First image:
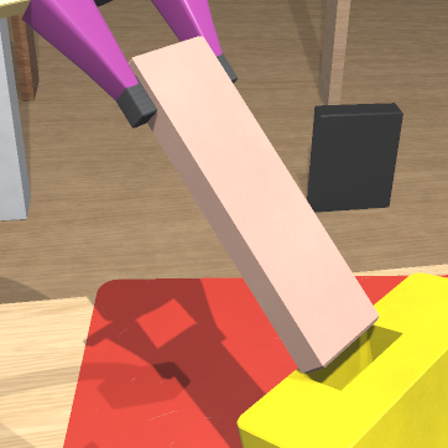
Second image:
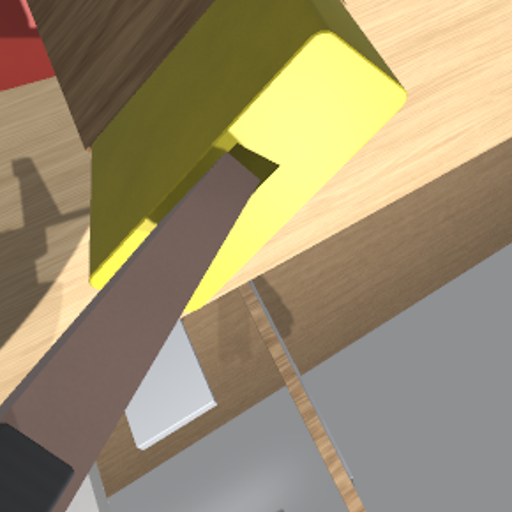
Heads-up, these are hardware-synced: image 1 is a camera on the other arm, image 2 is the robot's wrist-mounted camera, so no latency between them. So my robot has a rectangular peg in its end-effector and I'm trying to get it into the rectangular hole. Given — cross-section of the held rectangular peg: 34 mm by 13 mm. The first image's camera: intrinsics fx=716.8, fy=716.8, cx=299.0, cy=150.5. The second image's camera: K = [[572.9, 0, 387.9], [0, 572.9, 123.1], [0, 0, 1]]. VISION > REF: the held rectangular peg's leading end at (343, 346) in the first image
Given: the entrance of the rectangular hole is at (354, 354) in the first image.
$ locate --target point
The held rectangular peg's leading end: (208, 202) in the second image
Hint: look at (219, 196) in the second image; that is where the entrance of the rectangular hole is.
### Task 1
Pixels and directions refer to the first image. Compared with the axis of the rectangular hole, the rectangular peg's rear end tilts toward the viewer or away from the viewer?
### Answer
Away
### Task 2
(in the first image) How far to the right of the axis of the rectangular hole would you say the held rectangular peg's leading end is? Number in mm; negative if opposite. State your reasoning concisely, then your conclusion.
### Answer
Tip at (343, 346), rectangular hole at (354, 354)
Gap along the axis ≈ 3.1 mm
Pushed straight in, it lands at (344, 353)
Its miss has a component of 9.8 px to the left
Scale that way ≈ 2.76 px/mm
Offset = 9.8 / 2.76 = 3.6 mm
So: -3.6
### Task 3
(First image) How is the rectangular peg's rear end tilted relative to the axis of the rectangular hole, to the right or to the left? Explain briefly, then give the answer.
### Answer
Tip at (343, 346)
50 mm back along its center line: (270, 229)
If it were straight, that would be at (320, 220)
The difference has a component of 53.8 px to the left
At about 2.81 px/mm, that's 53.8 / 2.81 = 19.1 mm
Its rear end leans asin(19.1 / 50) = 22° that way, so its tip points to the right
So: Left
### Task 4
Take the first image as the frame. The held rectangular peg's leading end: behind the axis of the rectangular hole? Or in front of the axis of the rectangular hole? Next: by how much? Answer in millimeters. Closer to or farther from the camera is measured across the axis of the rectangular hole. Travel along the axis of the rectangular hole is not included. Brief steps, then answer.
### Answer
The first image: tip at (343, 346), rectangular hole at (354, 354)
The second image: tip at (208, 202), rectangular hole at (219, 196)
Let g be the gap along the axis, d the offset away from the first image's camera, and s the offset to the right in the first image
s ≈ -3.5 mm
In the first image it looks 3.4 mm out along the axis: 0.84 g + 0.55 d = 3.4
In the second image it looks 0.9 mm out along the axis: 0.68 g - 0.73 d + 0.05 s = 0.9
Solving: g = 3.1 mm, d = 1.4 mm
So: 1.4 mm behind
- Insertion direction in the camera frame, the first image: [0.17, 0.94, 0.29]
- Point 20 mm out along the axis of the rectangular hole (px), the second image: (229, 243)
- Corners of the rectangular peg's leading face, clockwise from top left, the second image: (228, 155), (255, 178), (189, 246), (162, 224)
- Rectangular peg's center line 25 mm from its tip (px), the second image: (178, 242)
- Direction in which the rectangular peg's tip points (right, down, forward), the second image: [0.01, -0.29, 0.96]
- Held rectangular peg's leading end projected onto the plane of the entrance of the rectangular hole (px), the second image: (207, 195)
